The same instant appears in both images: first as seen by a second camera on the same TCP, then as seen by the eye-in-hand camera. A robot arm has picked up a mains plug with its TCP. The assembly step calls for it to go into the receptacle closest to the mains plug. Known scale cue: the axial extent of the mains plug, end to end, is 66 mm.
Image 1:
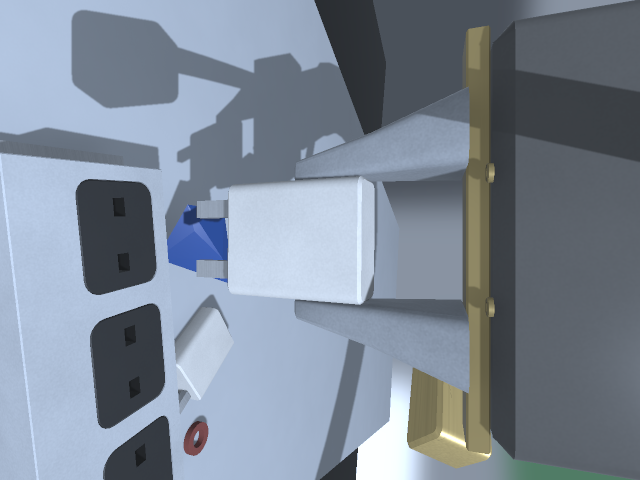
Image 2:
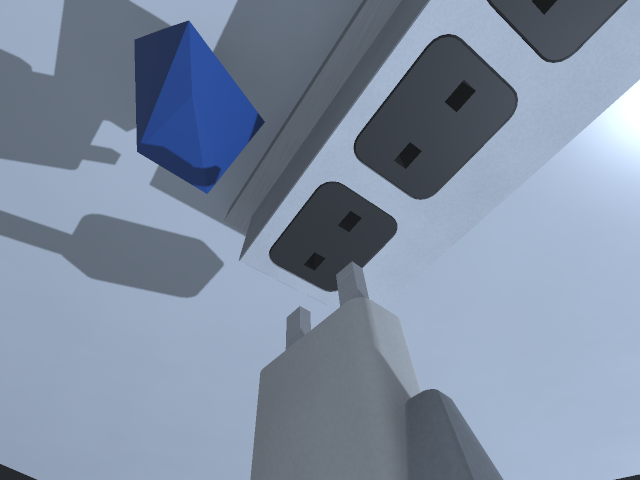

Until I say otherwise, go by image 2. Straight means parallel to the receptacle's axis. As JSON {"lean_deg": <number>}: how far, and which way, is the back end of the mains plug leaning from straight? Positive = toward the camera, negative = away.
{"lean_deg": -2}

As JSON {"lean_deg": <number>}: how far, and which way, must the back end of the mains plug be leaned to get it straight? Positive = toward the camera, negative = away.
{"lean_deg": 2}

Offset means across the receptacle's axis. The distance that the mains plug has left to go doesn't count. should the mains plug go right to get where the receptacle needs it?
yes

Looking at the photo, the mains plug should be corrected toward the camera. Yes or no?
No

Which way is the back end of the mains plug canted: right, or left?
It's canted right.

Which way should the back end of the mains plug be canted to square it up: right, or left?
It should be canted left.

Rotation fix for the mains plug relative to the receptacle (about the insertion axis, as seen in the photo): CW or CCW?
CCW

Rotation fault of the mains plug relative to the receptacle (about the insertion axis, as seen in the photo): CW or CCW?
CW

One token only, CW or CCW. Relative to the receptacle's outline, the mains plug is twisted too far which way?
CW
